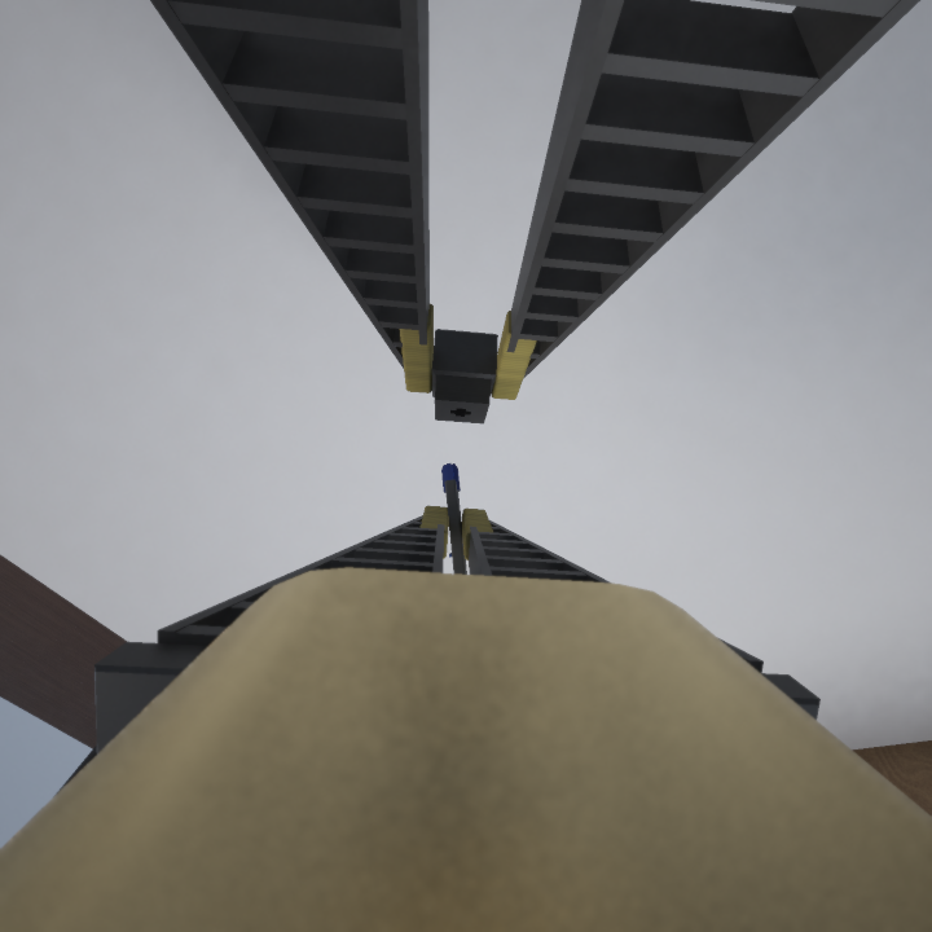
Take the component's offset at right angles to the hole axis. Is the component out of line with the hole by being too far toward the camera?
No
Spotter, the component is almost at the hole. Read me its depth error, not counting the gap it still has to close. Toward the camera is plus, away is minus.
-24.0 mm
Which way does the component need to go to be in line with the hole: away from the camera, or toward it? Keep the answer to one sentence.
It needs to go toward the camera.
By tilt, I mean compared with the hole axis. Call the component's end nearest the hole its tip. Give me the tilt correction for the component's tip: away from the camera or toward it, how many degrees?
Toward the camera, 2°
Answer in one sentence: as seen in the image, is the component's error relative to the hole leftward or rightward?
Its error is leftward.
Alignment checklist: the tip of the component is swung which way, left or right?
left
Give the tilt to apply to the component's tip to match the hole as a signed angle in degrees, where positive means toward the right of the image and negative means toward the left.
+9°
